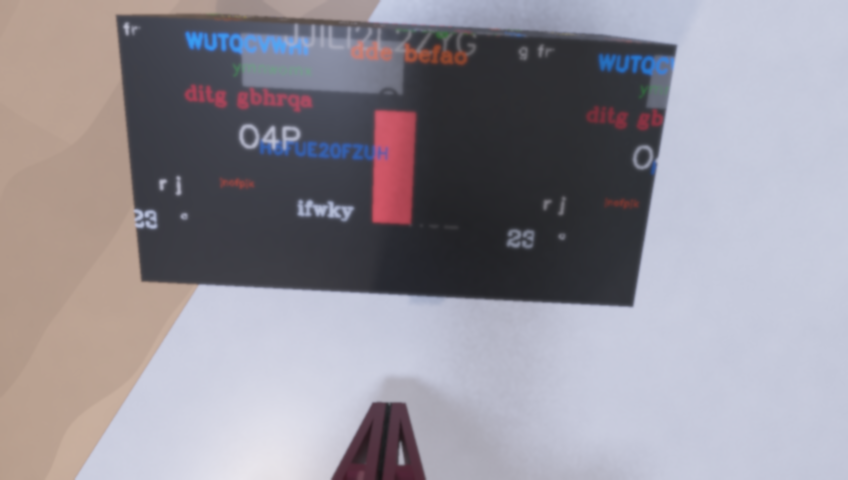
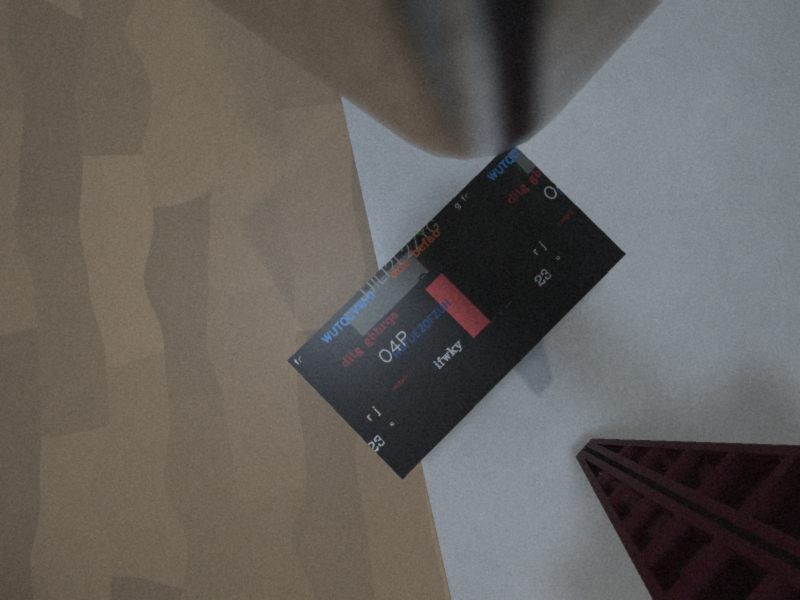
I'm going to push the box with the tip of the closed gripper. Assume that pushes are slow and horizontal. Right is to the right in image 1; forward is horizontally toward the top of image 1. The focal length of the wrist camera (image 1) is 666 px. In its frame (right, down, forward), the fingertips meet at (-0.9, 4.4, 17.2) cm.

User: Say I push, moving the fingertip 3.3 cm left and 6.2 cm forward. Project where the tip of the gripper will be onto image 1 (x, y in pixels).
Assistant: (240, 175)

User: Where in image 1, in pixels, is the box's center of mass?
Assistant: (399, 143)

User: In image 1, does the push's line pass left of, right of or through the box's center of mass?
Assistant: Left of it

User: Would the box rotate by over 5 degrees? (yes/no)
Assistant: yes

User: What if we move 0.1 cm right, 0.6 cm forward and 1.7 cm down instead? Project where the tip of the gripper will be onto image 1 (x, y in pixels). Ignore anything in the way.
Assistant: (395, 358)

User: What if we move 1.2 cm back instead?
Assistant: (390, 448)
